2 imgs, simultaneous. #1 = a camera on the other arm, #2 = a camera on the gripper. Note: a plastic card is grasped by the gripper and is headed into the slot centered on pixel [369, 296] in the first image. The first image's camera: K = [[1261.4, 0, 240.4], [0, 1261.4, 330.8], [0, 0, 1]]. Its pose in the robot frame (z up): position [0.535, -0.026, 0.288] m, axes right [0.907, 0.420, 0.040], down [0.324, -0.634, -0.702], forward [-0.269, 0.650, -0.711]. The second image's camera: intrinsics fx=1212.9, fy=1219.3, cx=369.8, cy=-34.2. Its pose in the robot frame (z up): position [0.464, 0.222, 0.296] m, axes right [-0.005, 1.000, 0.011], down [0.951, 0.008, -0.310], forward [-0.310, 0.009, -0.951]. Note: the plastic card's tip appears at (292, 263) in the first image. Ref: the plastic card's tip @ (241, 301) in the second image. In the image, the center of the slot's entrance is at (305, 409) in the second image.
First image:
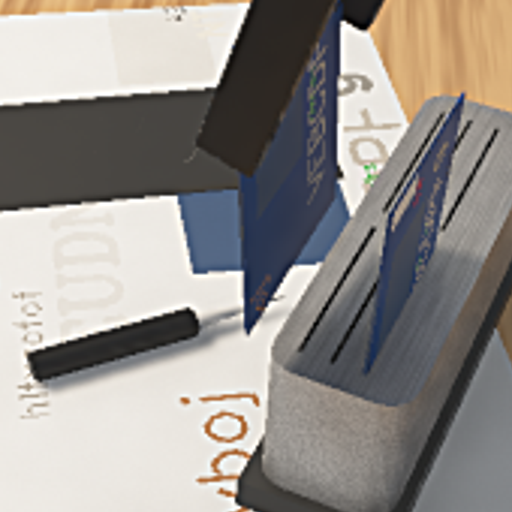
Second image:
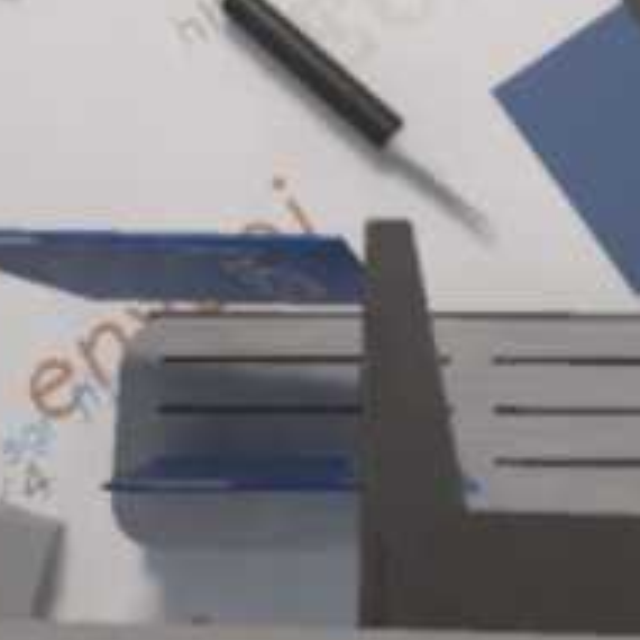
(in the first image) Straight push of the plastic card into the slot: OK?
No. Tilt the plastic card's back end 4° right and 4° farther from the camera, pivoting on its tip. Move the plastic card 21.0 mm right and 5.4 mm farther from the camera. Then guide it straight in.
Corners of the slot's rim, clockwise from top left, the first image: (400, 238), (405, 239), (335, 361), (330, 359)
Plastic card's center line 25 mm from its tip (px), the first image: (292, 192)
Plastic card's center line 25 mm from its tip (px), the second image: (213, 288)
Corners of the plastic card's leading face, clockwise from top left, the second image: (102, 296), (384, 302), (383, 307), (101, 301)
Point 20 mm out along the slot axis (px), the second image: (301, 414)
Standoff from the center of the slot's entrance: 13.2 mm
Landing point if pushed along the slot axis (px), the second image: (247, 305)
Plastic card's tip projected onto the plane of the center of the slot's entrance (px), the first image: (289, 300)
